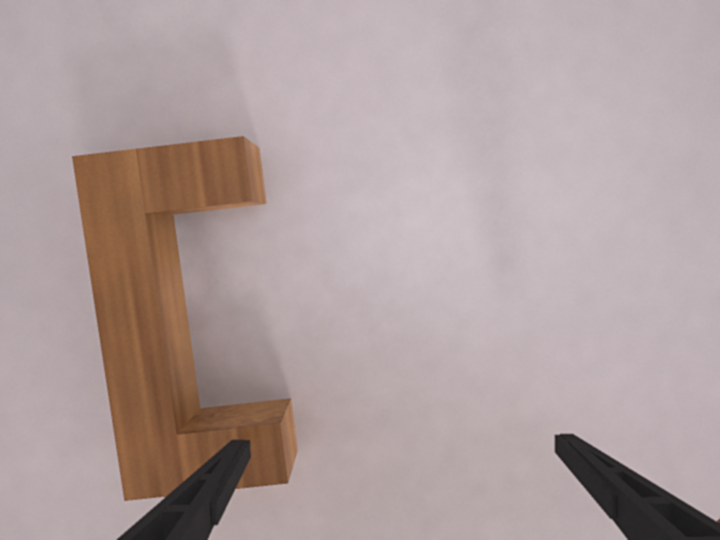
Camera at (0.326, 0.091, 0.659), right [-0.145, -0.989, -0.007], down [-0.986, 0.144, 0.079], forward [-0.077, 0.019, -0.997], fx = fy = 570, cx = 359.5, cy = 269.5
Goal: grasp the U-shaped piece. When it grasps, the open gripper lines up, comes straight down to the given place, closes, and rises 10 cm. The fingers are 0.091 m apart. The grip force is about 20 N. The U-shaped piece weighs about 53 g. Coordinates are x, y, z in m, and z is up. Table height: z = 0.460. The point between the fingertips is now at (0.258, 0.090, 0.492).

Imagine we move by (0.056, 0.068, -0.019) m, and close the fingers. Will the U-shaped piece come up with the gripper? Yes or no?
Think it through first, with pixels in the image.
Open fingertips: (31, 290) and (307, 284)
Their height above the table: 0.013 m
Way in: clear.
The fingers overlap it by 0.013 m from their tips.
Width at the pads: 0.019 m
Once gripped, the pads press on it head-on.
Weight: about 53 g
Center of mass: (175, 318), 0.014 m horizontally from the middle of where it's gripped
The pads can hold that.
Answer: Yes
